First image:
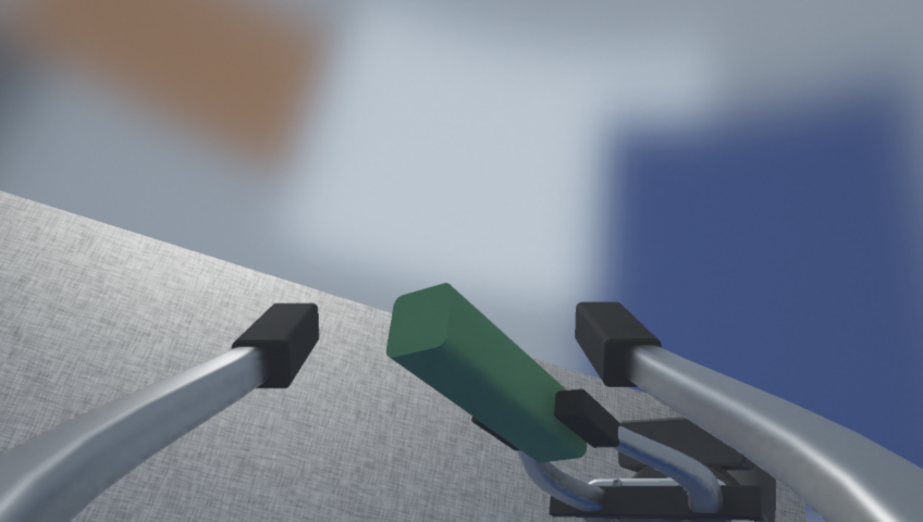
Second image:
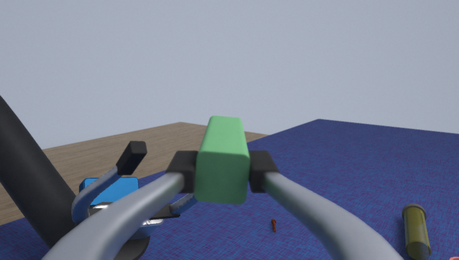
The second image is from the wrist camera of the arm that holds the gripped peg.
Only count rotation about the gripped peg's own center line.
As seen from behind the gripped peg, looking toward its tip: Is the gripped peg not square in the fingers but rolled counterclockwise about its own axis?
no

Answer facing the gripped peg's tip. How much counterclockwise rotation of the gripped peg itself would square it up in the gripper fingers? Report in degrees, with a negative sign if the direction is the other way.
-5

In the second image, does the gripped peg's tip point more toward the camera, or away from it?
away

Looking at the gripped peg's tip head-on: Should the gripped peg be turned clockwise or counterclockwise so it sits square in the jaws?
clockwise
